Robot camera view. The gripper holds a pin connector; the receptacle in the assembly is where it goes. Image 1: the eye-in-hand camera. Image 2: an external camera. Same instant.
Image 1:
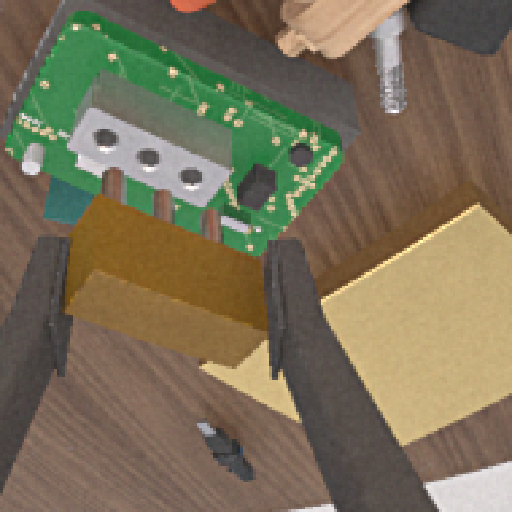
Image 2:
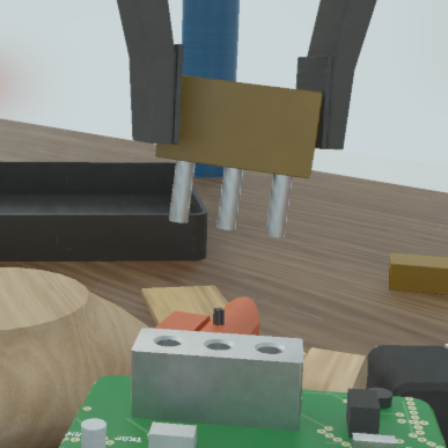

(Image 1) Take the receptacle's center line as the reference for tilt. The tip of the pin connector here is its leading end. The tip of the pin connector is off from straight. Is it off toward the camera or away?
away
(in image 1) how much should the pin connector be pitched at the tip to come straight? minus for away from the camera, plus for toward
+3°
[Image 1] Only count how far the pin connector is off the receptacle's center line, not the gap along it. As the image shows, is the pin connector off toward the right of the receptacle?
Yes
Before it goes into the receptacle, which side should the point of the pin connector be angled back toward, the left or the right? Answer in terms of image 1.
It should be angled back toward the right.
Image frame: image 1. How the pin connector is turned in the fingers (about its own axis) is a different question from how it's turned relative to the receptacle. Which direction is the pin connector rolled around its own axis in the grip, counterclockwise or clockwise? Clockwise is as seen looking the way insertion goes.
Clockwise
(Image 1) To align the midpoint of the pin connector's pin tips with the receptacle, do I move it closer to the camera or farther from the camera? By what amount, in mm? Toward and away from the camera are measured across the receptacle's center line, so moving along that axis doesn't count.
Farther, 12.0 mm
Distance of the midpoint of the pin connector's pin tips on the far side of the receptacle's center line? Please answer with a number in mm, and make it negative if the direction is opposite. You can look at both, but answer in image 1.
-12.0
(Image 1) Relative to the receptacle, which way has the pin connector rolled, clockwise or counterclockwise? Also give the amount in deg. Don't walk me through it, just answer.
Clockwise, 4 deg
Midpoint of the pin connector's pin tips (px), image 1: [162, 197]
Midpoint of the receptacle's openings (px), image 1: [148, 160]
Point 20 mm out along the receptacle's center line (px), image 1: [139, 216]
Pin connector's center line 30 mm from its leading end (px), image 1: [168, 302]
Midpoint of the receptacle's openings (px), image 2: [218, 344]
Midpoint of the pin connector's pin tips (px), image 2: [226, 228]
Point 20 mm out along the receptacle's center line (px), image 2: [221, 262]
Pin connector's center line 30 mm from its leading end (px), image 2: [242, 106]
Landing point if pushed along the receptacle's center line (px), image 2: [222, 325]
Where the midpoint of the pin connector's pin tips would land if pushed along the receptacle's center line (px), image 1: [172, 125]
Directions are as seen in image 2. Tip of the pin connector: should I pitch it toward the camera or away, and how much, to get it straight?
Away, 5°
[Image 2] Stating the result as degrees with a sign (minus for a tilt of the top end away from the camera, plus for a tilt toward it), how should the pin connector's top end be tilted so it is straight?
+5°
